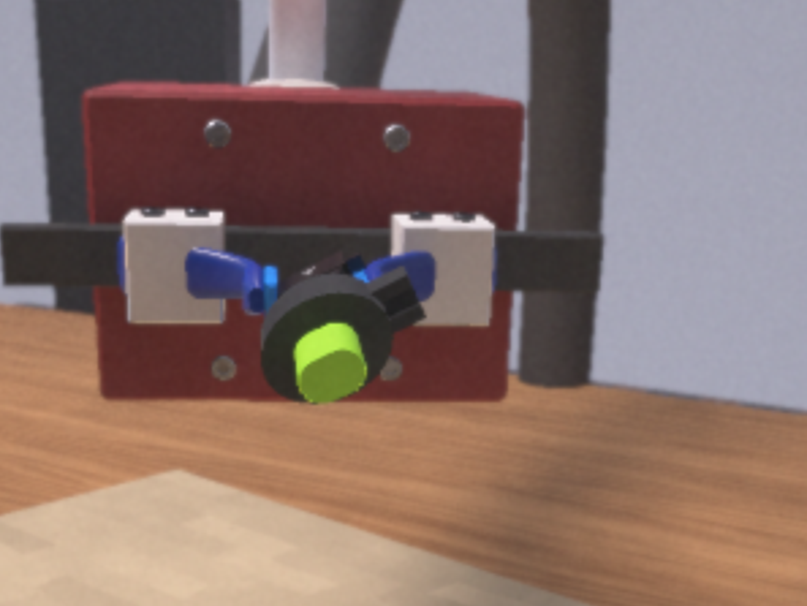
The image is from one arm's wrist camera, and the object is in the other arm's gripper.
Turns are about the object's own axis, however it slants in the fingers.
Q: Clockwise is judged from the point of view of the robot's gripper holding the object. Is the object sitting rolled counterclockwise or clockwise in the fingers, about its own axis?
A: clockwise

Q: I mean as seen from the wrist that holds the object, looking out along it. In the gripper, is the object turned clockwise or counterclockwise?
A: clockwise

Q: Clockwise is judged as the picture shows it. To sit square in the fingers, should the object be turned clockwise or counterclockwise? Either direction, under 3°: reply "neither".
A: clockwise

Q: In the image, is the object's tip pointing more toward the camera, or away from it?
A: toward
